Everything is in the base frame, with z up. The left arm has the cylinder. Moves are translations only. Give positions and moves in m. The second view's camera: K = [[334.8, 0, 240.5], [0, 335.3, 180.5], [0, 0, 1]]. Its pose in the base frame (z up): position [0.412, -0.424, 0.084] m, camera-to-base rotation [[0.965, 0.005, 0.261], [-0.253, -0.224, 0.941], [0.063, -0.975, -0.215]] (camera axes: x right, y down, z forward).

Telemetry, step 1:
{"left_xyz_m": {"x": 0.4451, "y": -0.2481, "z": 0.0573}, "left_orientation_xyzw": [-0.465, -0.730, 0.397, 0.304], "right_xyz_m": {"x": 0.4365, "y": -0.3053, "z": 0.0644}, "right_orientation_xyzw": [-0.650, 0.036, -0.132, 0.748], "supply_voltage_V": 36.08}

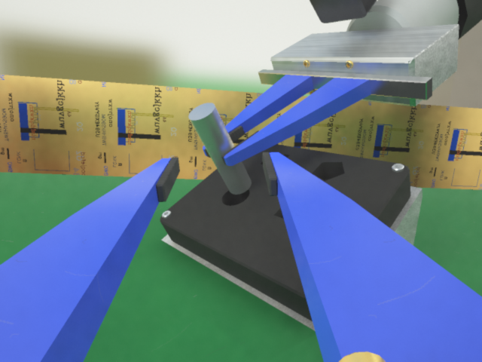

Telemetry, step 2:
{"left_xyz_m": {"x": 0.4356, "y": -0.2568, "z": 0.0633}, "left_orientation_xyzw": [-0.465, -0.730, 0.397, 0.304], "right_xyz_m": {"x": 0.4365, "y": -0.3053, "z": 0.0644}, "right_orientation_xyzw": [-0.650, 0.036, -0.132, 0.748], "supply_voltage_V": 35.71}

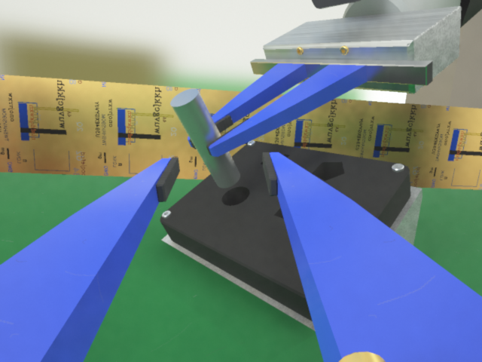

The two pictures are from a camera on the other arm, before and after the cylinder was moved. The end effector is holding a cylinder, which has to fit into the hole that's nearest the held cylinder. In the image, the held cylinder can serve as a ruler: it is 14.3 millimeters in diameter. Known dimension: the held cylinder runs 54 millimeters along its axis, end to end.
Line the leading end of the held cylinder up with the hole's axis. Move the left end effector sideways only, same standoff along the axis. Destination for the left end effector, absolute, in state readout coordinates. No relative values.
{"x": 0.4357, "y": -0.2568, "z": 0.0634}
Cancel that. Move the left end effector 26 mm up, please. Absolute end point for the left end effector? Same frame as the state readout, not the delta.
{"x": 0.4356, "y": -0.2568, "z": 0.0893}
